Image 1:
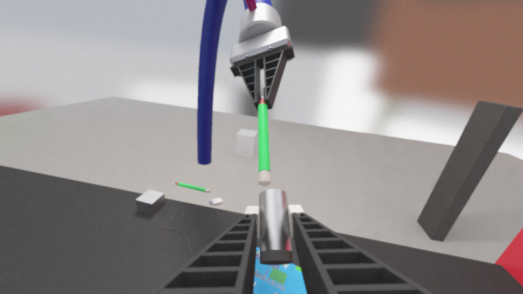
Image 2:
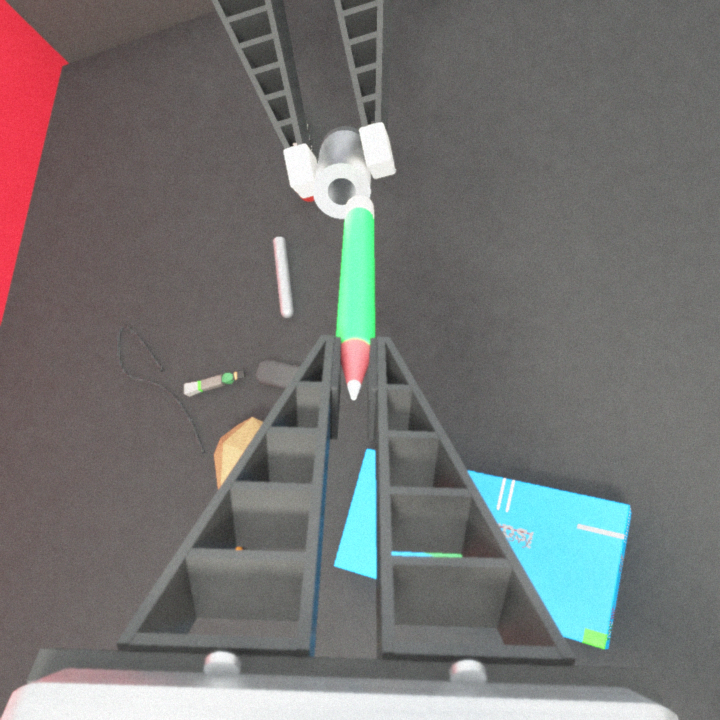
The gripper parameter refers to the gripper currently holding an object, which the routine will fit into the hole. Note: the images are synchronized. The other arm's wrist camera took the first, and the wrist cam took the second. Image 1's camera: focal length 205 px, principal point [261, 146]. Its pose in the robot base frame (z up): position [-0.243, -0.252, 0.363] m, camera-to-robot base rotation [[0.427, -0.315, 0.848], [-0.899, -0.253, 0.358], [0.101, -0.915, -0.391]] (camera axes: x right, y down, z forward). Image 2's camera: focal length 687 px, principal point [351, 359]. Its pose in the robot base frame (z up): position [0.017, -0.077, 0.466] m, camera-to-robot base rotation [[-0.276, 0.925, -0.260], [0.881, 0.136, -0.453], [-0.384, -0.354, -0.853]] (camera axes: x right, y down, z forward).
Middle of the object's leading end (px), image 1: [264, 184]
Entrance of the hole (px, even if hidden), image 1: [272, 194]
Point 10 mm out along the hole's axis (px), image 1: [272, 183]
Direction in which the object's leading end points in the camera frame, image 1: [0.01, 0.80, -0.59]
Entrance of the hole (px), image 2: [341, 191]
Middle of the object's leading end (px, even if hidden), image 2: [359, 207]
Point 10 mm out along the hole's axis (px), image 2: [340, 201]
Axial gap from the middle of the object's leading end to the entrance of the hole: 12 mm
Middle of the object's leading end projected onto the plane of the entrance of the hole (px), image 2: [360, 196]
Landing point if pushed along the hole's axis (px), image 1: [265, 196]

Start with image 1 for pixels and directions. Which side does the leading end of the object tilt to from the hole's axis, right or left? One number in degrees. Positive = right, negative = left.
0.0

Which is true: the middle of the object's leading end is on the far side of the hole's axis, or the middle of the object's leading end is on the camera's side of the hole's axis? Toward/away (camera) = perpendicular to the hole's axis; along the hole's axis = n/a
Far side

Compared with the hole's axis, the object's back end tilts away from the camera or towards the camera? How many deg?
Away, 0.1 deg

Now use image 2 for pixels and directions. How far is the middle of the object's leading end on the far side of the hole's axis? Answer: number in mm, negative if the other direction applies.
1

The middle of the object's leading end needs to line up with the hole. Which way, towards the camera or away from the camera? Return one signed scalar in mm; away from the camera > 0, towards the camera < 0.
-1
